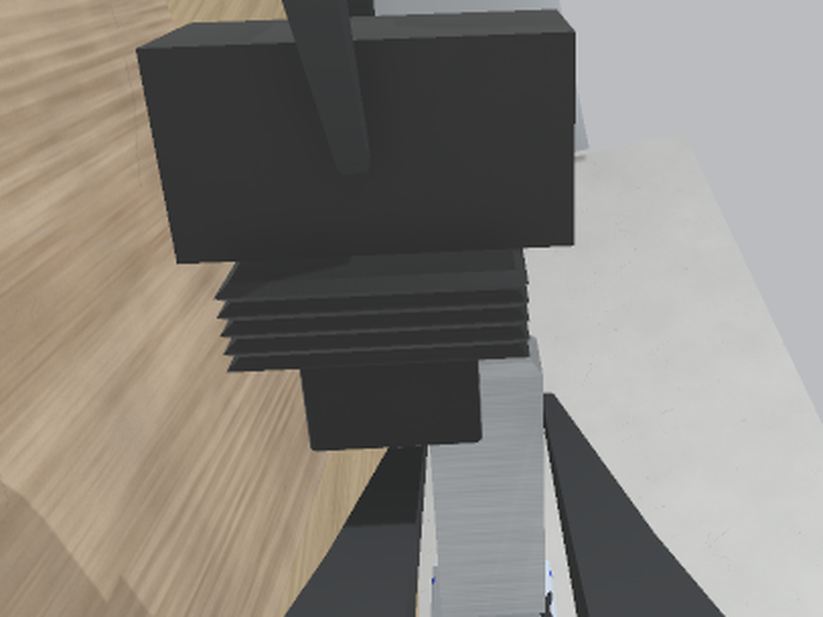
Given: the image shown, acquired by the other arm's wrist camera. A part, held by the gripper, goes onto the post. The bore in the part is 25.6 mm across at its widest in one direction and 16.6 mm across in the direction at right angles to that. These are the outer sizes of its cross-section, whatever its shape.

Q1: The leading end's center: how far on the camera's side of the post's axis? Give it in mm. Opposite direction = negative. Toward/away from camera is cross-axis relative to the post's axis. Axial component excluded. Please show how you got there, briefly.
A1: Leading end at [400, 411], post at [482, 349]
Gap along the axis ≈ 4.4 mm
Pushed straight on, it lands at [402, 432]
Its miss has a component of 75.3 px nearer to the camera
Scale that way ≈ 3.02 px/mm
Offset = 75.3 / 3.02 = 24.9 mm
Answer: 24.9
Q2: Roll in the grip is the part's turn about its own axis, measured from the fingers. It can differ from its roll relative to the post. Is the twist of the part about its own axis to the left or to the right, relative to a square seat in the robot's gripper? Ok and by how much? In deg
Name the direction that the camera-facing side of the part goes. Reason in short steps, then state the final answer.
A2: Across its leading end, its midline runs from [318, 415] to [481, 407]
Square in the fingers, that would run from [318, 415] to [481, 407]
So it's rolled about 0°
Answer: 0°
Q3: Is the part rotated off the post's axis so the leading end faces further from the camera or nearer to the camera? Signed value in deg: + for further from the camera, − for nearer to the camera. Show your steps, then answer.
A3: If it were straight, the part would be seen about 54° from end-on
It's seen about 54° from end-on
Its tail end leans 54 - 54 = 0°
Answer: 0
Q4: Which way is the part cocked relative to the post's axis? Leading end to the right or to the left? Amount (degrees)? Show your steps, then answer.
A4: Leading end at [400, 411]
50 mm back along its center line: [376, 138]
If it were straight, that would be at [377, 137]
The difference has a component of 0.7 px to the left
At about 6.58 px/mm, that's 0.7 / 6.58 = 0.1 mm
Its tail end leans asin(0.1 / 50) = 0° that way
Answer: 0°
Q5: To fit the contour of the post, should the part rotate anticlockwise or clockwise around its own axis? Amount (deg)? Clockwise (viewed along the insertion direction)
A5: 0°
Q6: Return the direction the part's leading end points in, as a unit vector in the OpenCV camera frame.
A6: [0.03, 0.94, 0.35]
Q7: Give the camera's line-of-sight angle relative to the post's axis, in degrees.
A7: 58°
